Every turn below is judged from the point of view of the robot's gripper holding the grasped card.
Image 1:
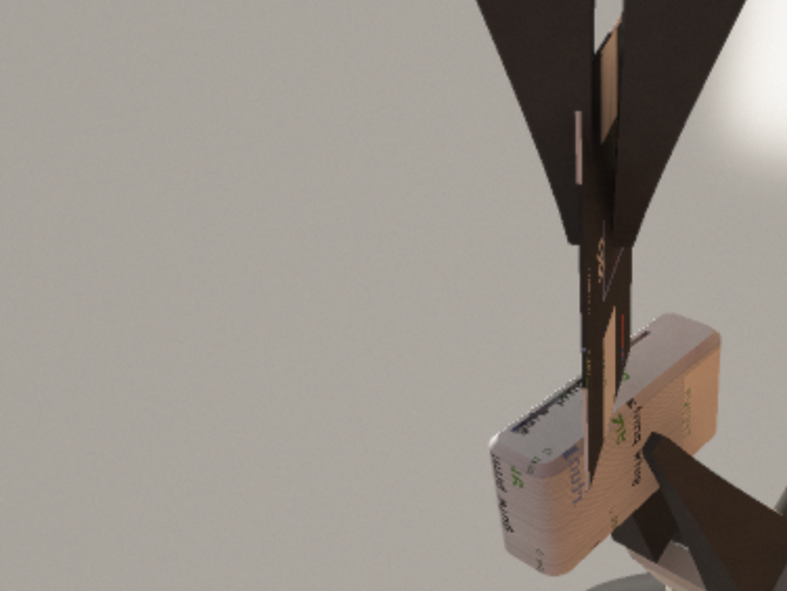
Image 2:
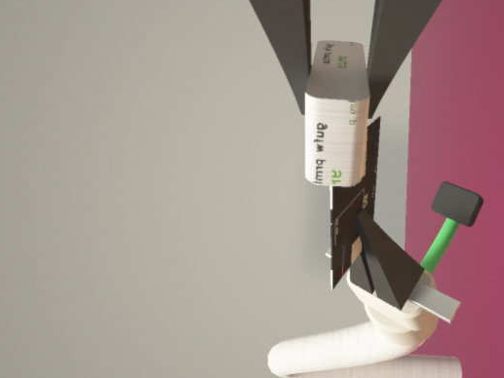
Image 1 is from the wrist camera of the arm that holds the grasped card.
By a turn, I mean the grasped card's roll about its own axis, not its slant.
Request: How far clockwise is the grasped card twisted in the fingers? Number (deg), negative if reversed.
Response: 10
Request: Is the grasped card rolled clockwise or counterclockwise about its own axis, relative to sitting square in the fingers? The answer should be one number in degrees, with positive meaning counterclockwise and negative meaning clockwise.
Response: -10
